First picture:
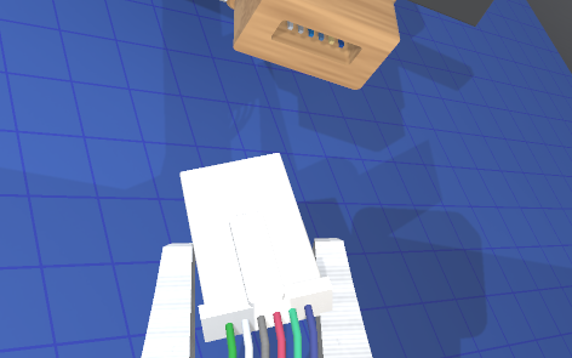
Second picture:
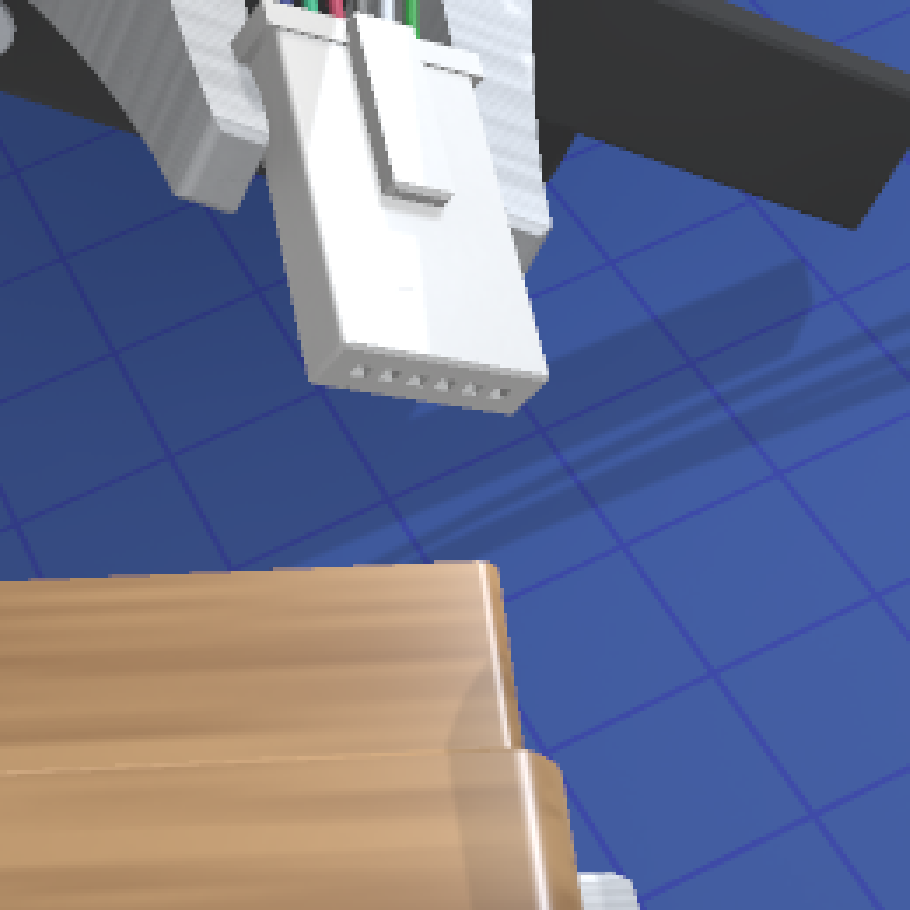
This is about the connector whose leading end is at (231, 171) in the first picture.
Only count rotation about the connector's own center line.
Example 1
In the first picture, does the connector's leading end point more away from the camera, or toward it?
Away
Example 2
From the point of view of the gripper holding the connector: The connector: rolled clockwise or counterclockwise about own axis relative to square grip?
Counterclockwise
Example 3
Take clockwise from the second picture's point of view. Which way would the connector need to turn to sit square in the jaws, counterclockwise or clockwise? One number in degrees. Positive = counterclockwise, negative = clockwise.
3
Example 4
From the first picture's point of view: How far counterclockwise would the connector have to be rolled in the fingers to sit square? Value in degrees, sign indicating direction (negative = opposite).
-3
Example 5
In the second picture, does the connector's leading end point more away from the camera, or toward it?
Toward
